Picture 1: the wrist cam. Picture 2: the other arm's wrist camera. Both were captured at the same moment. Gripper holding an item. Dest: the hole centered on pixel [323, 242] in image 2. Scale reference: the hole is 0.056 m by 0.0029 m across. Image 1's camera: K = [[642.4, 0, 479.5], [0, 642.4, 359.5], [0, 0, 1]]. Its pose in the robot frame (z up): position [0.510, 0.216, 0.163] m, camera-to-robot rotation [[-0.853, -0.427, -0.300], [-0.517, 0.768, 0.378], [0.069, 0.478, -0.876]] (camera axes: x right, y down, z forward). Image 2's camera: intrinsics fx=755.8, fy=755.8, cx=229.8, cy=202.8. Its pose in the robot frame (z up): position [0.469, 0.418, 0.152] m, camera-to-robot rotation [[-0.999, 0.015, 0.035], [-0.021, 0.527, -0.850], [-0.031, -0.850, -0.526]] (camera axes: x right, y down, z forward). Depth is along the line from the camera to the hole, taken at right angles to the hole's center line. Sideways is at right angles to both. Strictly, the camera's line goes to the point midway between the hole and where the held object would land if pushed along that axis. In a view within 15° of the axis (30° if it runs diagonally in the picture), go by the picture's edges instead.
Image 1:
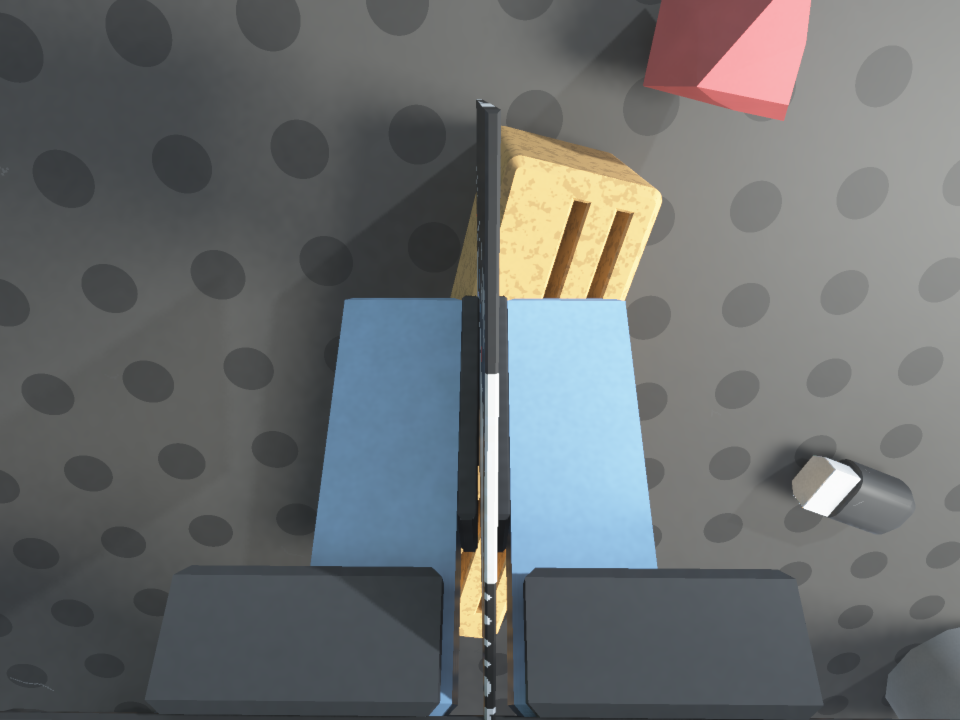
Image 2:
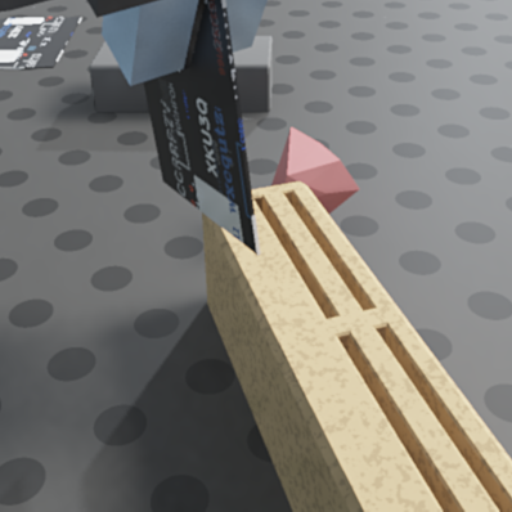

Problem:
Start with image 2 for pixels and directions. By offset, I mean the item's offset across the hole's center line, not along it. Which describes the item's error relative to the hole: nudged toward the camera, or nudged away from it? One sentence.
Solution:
It's nudged away from the camera.
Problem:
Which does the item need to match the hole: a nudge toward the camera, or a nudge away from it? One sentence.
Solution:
It needs a nudge toward the camera.
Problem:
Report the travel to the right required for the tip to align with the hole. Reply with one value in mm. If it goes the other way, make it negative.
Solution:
30.8
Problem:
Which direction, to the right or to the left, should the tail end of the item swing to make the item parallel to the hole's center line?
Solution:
Right
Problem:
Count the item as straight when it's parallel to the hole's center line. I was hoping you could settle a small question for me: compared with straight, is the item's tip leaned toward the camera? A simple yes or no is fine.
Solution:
Yes
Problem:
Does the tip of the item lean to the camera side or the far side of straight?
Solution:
It leans to the camera side, by 3°.
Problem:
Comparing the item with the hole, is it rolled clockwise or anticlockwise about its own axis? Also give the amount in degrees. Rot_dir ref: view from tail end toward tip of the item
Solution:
Anticlockwise, 14°
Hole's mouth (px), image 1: [580, 335]
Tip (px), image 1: [479, 248]
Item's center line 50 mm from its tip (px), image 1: [483, 338]
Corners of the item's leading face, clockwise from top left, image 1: [476, 107], [481, 107], [481, 369], [477, 369]
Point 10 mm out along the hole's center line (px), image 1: [590, 356]
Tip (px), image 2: [206, 214]
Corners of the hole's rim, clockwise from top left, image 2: [282, 191], [292, 190], [374, 307], [363, 309]
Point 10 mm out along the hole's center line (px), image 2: [324, 210]
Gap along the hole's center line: 4.7 mm
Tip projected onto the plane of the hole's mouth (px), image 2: [207, 229]
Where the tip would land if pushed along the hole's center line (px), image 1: [477, 240]
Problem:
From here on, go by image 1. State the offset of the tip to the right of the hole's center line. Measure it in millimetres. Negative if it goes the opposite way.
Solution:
-13.5
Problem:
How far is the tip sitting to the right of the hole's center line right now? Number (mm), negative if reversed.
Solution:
-13.5
